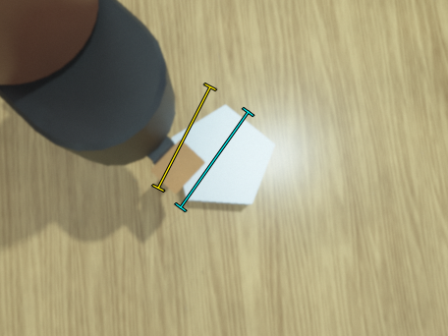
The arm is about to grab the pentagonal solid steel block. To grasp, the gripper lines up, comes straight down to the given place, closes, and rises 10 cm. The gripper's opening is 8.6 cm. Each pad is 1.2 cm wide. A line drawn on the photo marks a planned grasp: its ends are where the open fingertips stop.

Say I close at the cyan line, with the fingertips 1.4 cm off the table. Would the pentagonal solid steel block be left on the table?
No.
